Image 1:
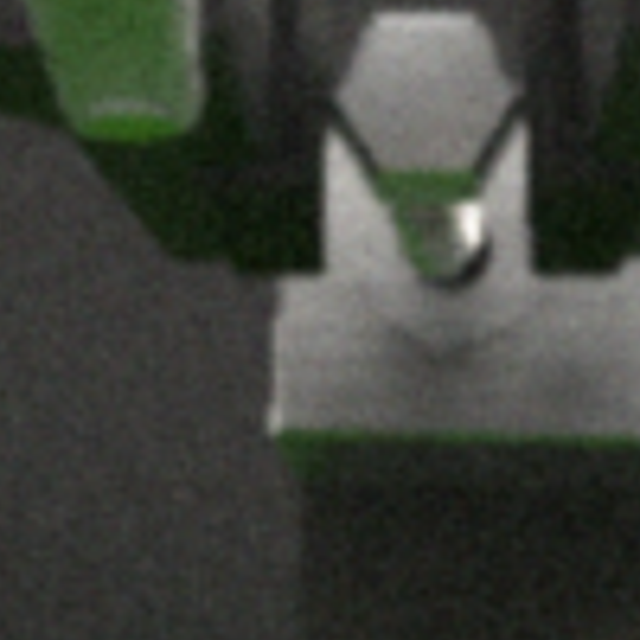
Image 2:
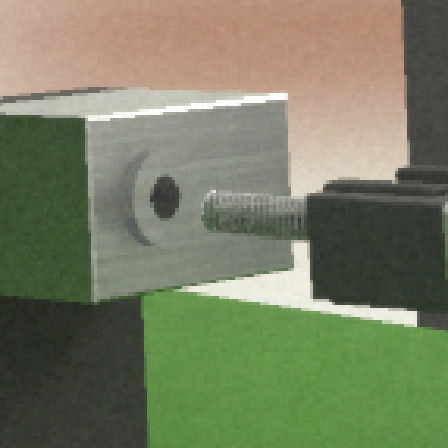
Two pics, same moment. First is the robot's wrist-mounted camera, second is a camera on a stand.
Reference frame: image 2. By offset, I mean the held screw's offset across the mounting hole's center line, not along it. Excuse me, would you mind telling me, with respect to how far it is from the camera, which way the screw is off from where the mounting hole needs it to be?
Too near the camera
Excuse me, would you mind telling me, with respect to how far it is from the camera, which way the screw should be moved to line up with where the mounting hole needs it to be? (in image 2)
Farther from the camera
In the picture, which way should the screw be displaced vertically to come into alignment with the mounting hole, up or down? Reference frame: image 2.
Up
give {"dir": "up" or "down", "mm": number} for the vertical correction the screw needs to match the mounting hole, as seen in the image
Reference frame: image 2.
{"dir": "up", "mm": 2}
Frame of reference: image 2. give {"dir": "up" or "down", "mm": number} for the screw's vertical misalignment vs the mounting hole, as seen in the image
{"dir": "down", "mm": 2}
